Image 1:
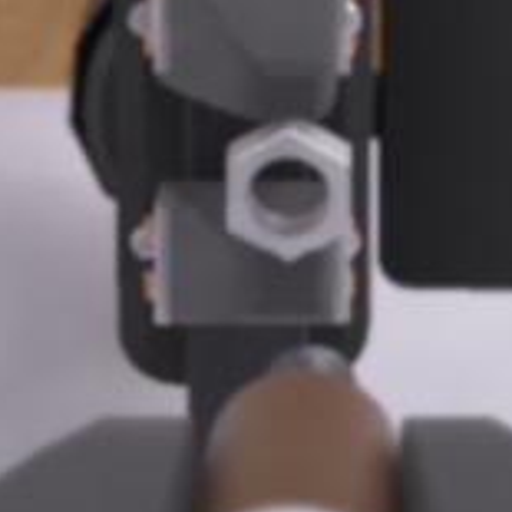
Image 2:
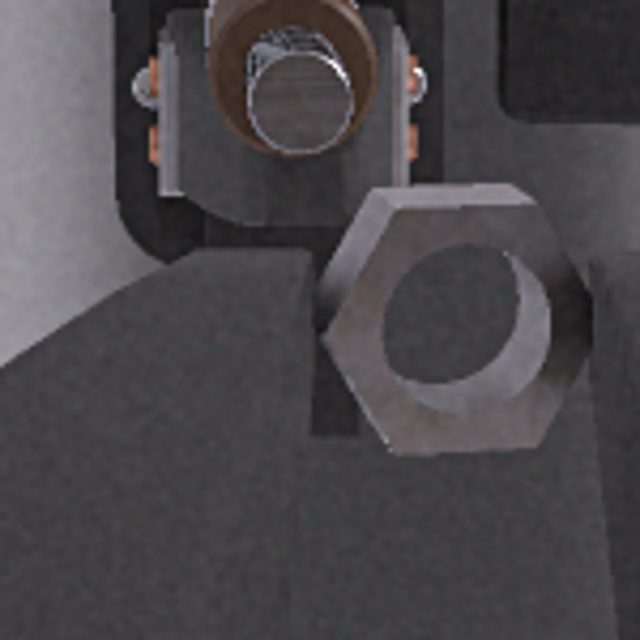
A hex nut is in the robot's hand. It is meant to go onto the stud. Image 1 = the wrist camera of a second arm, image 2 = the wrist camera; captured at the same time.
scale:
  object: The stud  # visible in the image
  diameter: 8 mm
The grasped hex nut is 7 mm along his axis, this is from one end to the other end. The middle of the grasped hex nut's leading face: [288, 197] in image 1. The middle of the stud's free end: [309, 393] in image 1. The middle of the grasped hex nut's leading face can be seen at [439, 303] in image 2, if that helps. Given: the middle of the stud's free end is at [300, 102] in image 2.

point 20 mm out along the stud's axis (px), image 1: [314, 334]
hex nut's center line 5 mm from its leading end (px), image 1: [289, 183]
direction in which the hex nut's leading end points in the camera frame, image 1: [-0.02, 0.33, -0.94]
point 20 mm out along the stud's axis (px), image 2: [309, 140]
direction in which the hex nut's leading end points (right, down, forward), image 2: [-0.22, -0.14, 0.97]
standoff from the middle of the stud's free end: 5.87 cm
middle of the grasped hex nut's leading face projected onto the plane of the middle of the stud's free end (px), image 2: [376, 148]
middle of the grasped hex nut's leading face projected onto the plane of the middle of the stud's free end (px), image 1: [265, 323]
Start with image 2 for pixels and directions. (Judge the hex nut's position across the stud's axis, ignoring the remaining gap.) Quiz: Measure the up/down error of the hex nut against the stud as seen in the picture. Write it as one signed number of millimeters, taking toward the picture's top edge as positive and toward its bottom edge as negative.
-3.5 mm
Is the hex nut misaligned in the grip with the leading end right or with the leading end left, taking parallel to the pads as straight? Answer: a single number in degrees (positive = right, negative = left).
-12
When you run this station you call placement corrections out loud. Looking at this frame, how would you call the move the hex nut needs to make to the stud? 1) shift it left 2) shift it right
1
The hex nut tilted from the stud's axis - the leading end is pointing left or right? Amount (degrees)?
left, 8 degrees
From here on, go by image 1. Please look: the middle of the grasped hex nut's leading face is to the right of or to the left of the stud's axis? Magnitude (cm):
left, 0.35 cm
